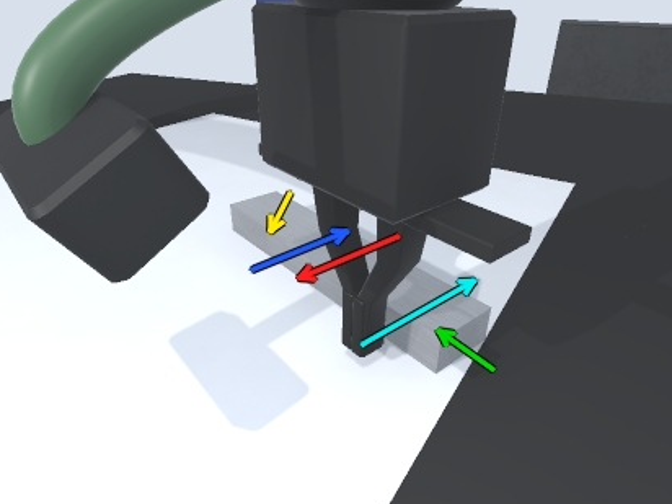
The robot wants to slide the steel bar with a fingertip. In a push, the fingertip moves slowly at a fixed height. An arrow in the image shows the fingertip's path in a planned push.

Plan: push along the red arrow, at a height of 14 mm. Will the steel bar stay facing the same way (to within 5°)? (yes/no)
no
